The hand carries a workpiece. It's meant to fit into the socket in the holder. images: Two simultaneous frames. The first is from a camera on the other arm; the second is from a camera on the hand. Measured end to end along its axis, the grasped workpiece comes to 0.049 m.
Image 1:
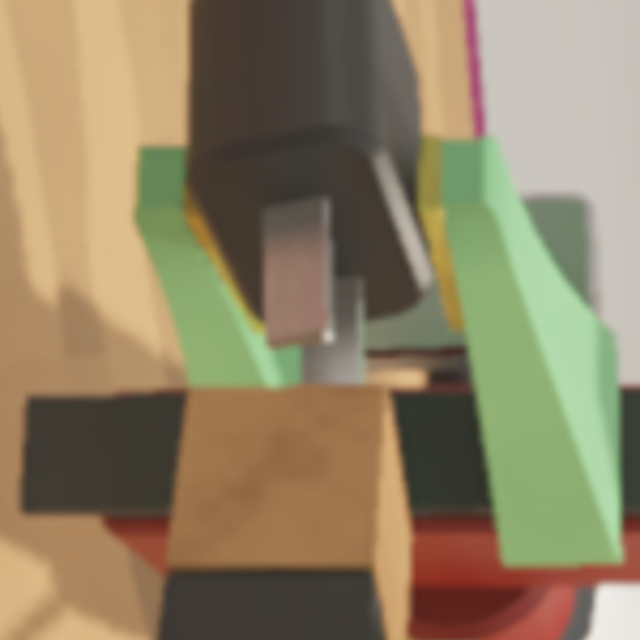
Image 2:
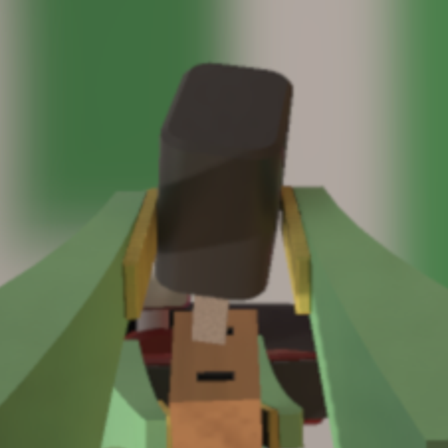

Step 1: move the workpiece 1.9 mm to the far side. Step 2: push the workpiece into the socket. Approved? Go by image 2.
Not yet. Swing the workpiece's tail end 5 deg left, pivoting on its tip. Twist it 9 deg counterclockwise, as seen from its tail end. Then make that move, and guide it straight in.

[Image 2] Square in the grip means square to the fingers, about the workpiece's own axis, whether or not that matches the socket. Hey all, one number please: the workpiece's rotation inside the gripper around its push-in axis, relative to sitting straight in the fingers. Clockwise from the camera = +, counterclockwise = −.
9°

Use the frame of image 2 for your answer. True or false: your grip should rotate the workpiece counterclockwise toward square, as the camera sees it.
True
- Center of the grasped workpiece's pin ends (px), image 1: (316, 381)
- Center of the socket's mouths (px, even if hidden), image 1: (305, 465)
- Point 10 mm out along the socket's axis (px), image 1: (313, 379)
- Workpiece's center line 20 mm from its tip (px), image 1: (312, 224)
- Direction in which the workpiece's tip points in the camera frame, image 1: [0.04, 0.81, -0.58]
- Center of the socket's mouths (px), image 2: (215, 353)
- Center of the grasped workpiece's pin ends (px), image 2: (213, 318)
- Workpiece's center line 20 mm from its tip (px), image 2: (220, 237)
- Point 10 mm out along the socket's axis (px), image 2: (213, 316)
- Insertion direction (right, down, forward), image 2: [0.01, 0.87, 0.49]
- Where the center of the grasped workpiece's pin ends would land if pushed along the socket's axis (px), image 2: (215, 360)
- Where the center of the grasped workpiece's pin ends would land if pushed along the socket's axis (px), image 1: (307, 477)

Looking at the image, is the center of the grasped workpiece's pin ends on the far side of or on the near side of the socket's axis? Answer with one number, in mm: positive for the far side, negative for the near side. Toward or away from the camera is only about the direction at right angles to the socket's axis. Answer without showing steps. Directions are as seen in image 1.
+1.9

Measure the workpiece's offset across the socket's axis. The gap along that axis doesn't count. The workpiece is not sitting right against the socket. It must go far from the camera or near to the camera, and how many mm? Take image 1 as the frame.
Near to the camera, by 1.9 mm.
